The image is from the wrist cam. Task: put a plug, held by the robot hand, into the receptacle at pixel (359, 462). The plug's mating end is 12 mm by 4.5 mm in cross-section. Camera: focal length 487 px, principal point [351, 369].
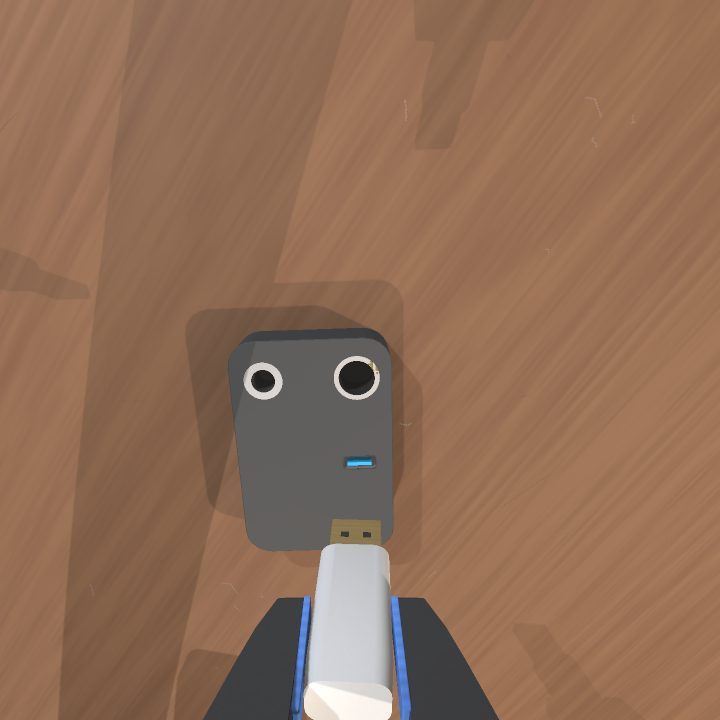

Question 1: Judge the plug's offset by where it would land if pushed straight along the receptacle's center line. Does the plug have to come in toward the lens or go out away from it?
out
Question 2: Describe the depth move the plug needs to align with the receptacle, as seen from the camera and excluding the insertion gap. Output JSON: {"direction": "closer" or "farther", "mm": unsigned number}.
{"direction": "farther", "mm": 19}
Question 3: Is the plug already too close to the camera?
Yes
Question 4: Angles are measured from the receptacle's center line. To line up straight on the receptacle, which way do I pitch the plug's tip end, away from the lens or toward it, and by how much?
Away from the lens, 4°
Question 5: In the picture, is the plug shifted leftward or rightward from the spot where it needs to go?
It's shifted leftward.
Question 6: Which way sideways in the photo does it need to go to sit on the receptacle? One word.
right
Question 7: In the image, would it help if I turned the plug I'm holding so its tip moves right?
No
